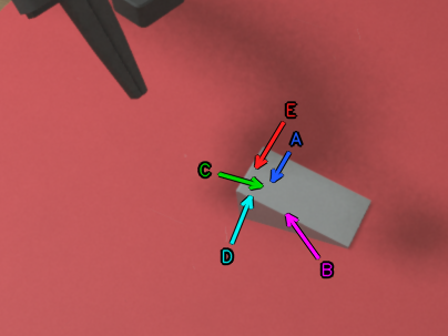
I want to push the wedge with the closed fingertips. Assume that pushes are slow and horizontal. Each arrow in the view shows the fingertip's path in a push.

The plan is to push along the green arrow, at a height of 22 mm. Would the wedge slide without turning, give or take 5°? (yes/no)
yes
